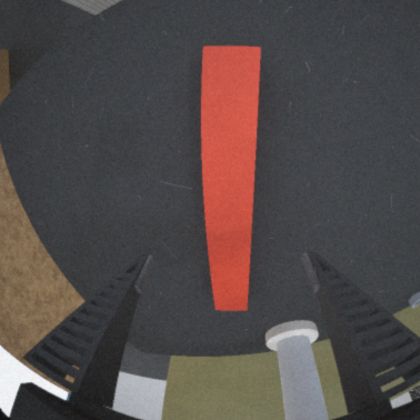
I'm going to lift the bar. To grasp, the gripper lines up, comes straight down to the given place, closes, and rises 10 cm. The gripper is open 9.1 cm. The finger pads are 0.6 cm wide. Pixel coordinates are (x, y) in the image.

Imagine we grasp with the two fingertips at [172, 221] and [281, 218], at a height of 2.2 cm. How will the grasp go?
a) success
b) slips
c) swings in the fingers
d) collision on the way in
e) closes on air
a
